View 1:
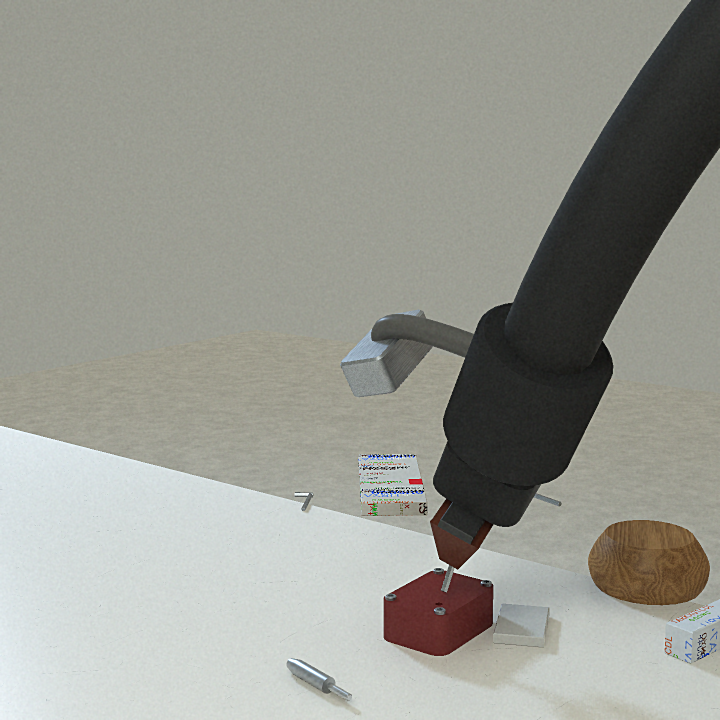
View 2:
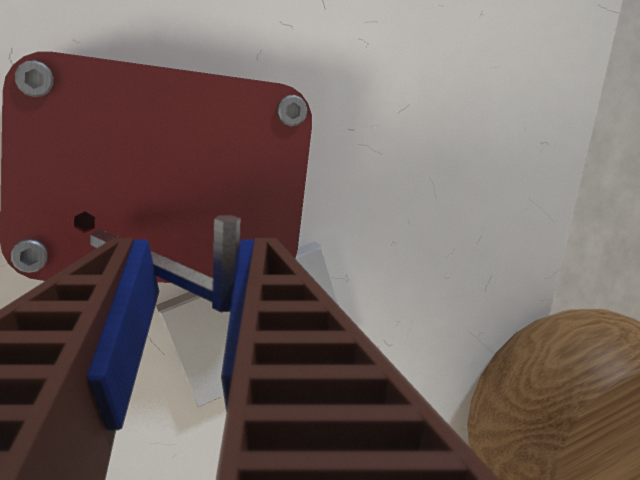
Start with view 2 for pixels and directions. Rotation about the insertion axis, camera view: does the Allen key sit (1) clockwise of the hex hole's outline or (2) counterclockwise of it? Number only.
2

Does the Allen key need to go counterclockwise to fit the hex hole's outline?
No

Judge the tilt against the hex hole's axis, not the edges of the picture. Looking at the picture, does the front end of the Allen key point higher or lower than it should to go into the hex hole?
higher

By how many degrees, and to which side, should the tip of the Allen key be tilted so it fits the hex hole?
29° to the right

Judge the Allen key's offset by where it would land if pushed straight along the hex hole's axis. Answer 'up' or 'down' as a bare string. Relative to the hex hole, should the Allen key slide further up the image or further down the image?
up

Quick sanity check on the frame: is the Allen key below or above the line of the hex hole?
Below

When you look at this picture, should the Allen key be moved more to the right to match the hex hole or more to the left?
left

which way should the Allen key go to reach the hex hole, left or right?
left
